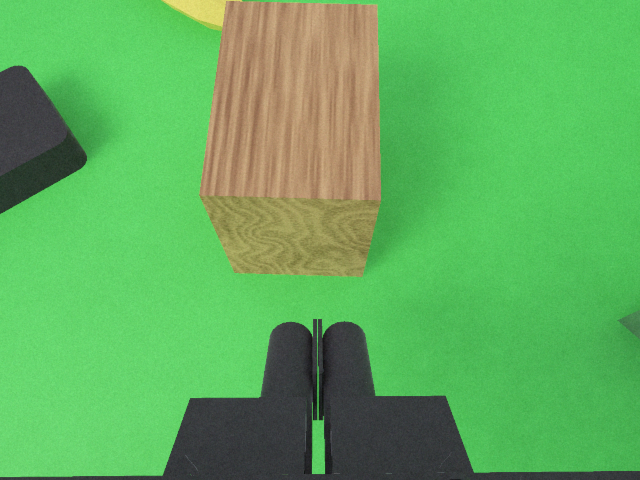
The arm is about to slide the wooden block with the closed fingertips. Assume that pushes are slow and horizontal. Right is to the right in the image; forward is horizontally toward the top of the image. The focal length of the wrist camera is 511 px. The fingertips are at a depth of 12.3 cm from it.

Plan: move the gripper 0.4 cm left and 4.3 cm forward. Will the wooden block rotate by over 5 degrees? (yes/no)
no

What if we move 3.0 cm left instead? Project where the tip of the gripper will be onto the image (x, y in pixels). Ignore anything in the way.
(194, 340)
